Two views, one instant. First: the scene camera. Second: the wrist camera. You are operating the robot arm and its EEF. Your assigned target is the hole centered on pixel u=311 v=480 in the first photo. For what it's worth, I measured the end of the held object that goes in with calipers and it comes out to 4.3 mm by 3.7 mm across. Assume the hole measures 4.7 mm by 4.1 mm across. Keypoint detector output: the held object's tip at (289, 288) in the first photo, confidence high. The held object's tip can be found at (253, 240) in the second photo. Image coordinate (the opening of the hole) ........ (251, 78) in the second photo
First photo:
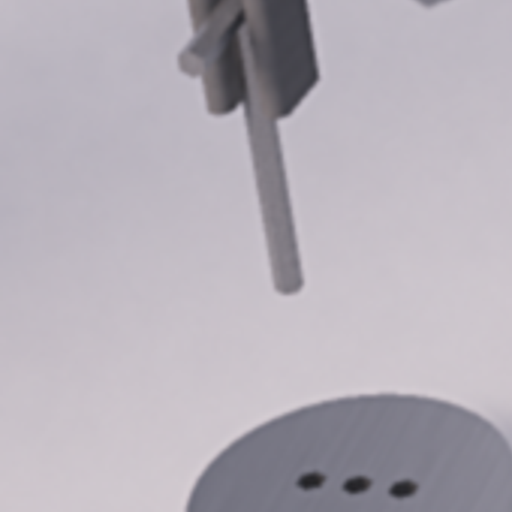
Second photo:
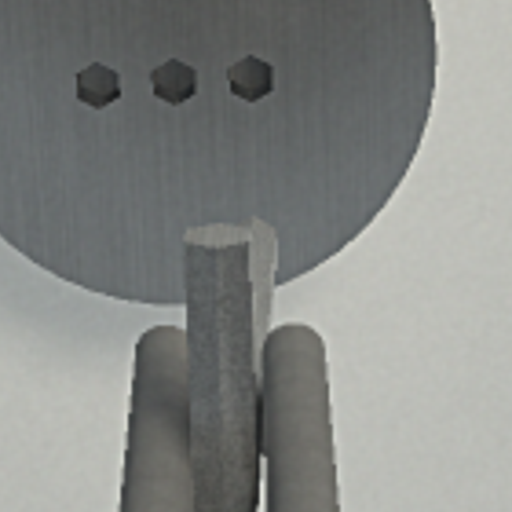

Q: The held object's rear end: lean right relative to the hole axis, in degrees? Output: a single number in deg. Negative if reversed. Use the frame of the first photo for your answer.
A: 2
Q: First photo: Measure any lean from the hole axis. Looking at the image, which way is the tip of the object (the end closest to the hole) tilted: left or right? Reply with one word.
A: left
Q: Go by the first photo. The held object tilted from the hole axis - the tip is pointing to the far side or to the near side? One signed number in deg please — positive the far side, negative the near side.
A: 1
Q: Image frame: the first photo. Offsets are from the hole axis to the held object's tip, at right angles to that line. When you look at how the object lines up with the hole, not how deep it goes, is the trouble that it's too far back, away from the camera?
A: Yes
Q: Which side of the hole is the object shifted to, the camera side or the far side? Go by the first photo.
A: The far side, 5 mm.
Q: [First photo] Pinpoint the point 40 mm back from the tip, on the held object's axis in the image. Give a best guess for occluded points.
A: (249, 51)
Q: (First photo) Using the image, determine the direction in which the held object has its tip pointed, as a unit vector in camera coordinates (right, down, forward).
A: [0.03, 0.81, 0.59]
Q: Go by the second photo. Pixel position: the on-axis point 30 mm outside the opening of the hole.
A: (252, 170)
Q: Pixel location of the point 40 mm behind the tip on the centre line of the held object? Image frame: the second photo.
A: (231, 447)
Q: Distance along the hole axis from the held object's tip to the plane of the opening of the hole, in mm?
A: 31 mm
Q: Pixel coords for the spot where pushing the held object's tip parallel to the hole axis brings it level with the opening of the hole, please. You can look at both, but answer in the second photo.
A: (251, 137)
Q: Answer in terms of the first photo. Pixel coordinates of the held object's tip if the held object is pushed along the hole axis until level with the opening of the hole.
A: (326, 457)
